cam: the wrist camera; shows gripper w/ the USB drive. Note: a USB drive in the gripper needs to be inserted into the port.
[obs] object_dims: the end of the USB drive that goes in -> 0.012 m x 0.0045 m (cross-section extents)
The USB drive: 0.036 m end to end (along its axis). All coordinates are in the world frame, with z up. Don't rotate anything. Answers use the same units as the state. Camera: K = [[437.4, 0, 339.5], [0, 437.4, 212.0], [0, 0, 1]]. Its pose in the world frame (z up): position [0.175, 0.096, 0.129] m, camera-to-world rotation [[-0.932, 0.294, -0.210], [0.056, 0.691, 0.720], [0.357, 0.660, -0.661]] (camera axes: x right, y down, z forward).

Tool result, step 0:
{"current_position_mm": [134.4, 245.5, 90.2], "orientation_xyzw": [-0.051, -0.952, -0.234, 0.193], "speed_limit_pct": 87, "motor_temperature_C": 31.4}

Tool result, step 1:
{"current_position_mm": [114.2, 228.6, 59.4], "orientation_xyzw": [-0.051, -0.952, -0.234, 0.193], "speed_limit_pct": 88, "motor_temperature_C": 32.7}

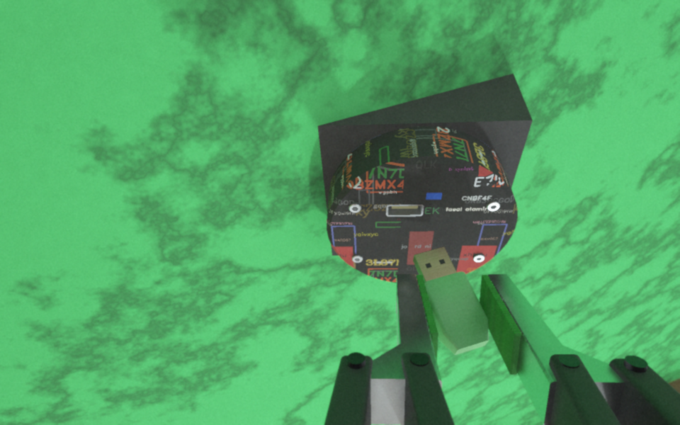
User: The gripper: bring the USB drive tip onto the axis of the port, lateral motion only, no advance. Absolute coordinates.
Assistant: [122.0, 217.3, 56.1]
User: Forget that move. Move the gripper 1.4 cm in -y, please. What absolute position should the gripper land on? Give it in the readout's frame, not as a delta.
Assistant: [114.2, 214.6, 59.4]
